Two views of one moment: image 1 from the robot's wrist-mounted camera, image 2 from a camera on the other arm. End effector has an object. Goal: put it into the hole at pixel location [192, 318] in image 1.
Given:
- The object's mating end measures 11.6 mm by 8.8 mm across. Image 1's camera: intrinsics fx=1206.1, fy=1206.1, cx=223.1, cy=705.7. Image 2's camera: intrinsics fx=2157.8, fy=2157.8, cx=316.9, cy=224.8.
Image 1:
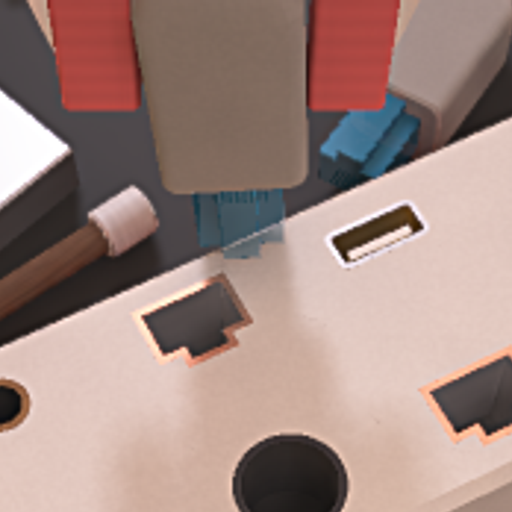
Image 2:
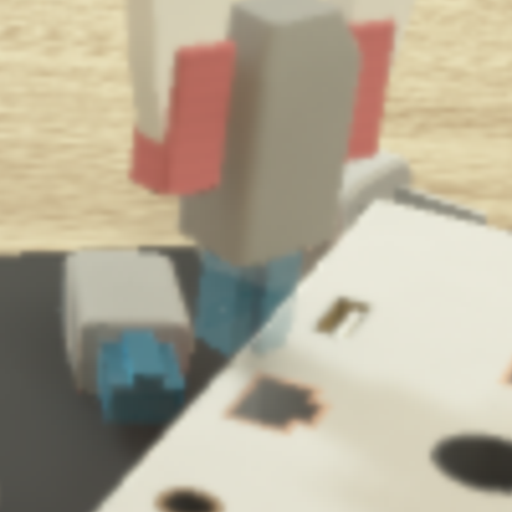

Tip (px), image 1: (241, 225)
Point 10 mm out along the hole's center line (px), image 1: (187, 271)
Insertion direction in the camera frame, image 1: [0.04, 0.30, 0.95]
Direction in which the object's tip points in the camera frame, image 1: [0.08, 0.26, 0.96]
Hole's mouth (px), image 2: (273, 402)
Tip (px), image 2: (242, 334)
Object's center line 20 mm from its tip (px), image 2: (260, 200)
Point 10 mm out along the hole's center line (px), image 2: (282, 332)
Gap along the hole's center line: 1.9 mm
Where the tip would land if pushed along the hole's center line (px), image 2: (241, 347)
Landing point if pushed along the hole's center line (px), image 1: (242, 234)
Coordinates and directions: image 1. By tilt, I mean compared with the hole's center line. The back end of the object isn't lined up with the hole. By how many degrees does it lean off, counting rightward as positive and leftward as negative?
-2°
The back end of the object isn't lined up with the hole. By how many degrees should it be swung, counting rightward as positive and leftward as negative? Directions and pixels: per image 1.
+2°
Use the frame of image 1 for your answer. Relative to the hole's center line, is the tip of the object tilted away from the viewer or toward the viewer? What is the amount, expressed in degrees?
Away, 2°
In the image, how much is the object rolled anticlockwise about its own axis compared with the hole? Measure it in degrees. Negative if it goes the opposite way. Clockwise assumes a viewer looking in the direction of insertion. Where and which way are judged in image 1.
-27
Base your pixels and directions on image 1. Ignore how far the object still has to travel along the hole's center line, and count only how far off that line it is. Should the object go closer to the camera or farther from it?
Closer
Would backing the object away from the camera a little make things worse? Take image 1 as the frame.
Yes
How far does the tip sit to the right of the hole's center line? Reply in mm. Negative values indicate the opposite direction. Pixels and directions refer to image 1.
+7.7
